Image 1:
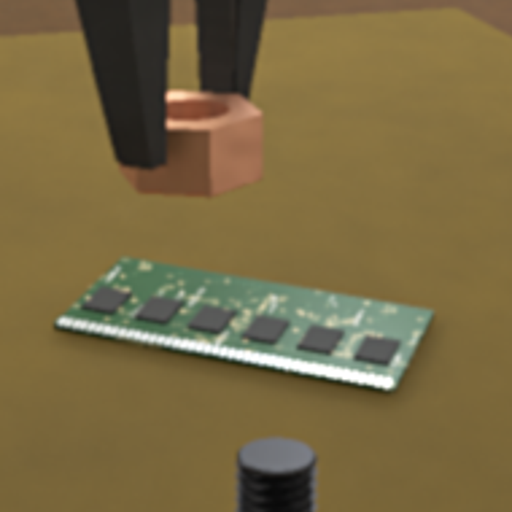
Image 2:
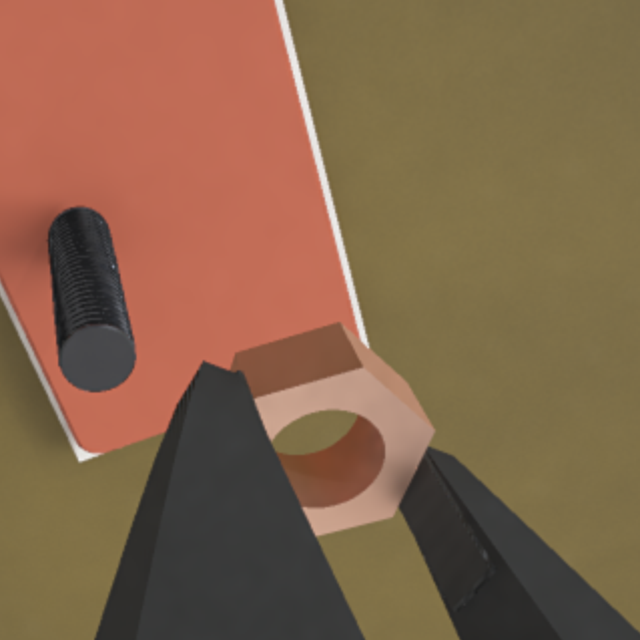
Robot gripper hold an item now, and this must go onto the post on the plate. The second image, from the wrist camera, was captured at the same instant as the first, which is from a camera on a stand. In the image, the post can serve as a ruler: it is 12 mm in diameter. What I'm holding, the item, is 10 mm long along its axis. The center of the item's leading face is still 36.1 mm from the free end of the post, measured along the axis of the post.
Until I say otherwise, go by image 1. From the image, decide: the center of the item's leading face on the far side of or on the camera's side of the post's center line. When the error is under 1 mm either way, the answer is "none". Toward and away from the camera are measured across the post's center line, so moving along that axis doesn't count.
far side
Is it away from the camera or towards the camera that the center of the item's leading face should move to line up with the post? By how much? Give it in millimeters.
20.3 mm towards
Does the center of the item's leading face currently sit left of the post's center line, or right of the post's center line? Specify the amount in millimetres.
12.9 mm left
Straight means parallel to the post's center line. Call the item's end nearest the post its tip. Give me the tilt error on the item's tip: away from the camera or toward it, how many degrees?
Away from the camera, 2°
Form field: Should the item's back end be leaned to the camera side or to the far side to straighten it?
The back end should be leaned 2° to the far side.
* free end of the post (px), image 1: [276, 454]
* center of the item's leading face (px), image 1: [190, 175]
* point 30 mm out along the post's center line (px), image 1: [279, 258]
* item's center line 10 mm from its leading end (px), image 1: [188, 111]
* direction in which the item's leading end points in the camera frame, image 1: [0.01, 0.93, 0.36]
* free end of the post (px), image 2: [97, 360]
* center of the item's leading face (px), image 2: [303, 409]
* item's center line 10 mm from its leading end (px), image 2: [323, 459]
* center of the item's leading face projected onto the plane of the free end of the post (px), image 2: [241, 272]
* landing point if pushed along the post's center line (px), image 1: [191, 397]
